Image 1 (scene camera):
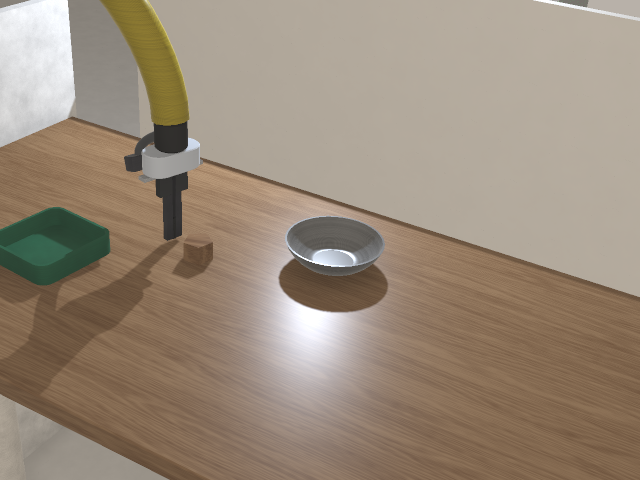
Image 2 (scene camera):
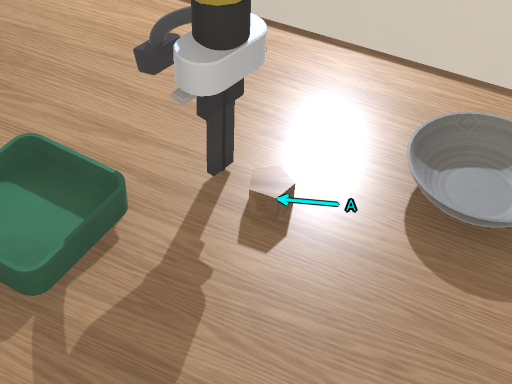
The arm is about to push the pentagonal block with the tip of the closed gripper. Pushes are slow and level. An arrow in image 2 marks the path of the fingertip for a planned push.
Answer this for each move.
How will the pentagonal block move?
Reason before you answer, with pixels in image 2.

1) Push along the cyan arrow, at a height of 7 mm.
Center of mass: (269, 192)
Path: (337, 204) to (279, 199)
The line of the push goes through the center of mass.
That leaves almost no lever to turn it.
Answer: It slides along with almost no turn.
